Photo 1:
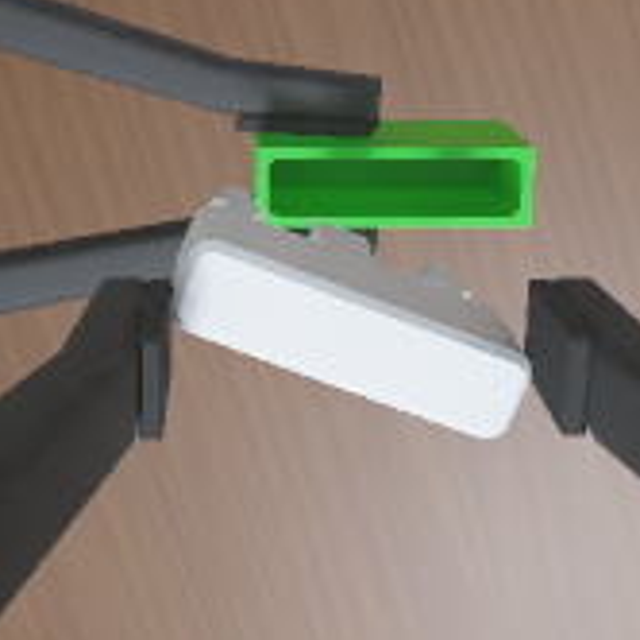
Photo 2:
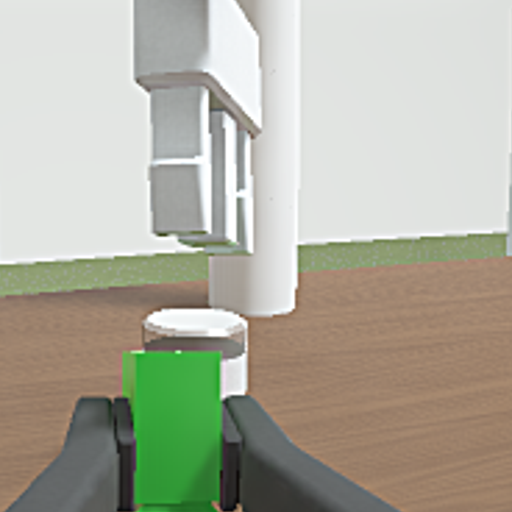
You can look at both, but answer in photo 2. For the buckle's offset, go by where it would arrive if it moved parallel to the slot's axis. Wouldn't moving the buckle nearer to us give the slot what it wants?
No

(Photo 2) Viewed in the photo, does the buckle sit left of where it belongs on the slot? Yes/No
No

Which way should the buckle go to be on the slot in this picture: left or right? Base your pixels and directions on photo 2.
left

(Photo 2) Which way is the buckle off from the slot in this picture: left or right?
right
